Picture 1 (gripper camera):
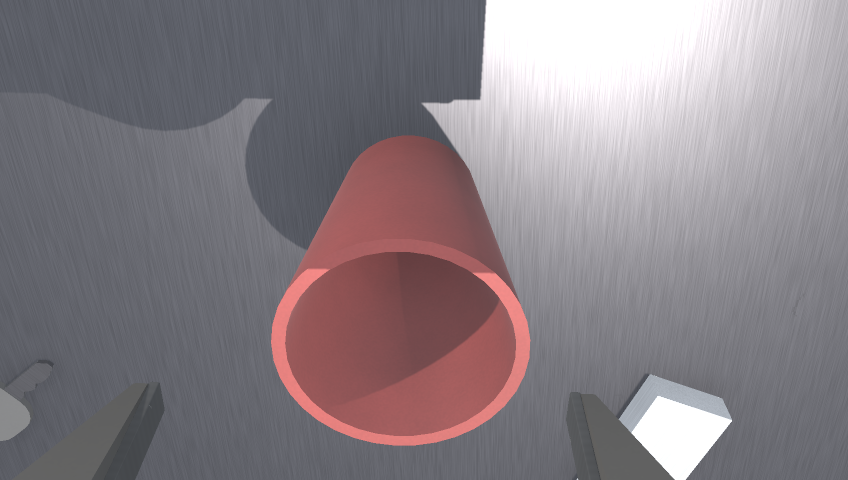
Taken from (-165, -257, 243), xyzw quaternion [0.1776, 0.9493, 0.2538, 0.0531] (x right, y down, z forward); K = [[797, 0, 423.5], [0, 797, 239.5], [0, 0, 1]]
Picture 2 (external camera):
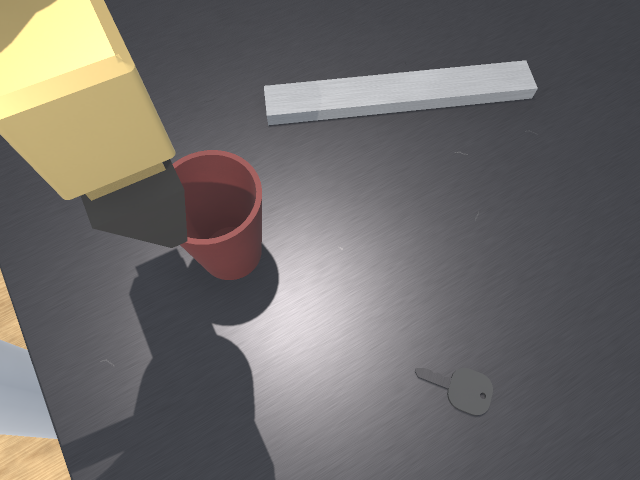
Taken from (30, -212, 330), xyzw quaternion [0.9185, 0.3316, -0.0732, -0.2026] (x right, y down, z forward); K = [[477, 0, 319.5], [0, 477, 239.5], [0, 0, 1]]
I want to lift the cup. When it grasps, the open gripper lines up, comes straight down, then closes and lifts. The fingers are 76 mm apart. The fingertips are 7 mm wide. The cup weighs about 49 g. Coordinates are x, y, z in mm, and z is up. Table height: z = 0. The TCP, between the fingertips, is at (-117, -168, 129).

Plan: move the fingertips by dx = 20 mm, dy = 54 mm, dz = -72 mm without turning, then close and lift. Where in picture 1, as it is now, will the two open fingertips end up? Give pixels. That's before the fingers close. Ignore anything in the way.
(266, 381) and (518, 387)

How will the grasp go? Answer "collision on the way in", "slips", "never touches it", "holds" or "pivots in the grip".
slips
